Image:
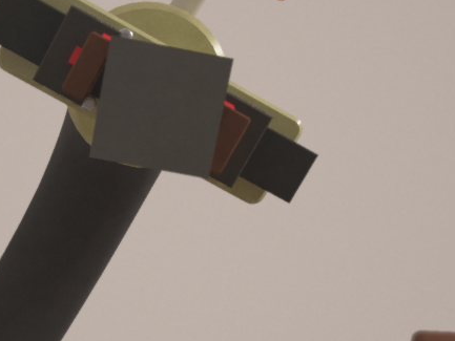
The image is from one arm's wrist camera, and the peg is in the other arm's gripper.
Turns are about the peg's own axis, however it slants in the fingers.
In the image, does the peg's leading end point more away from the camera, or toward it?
toward
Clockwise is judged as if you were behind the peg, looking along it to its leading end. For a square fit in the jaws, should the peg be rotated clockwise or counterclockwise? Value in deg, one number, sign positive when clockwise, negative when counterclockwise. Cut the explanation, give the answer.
-18
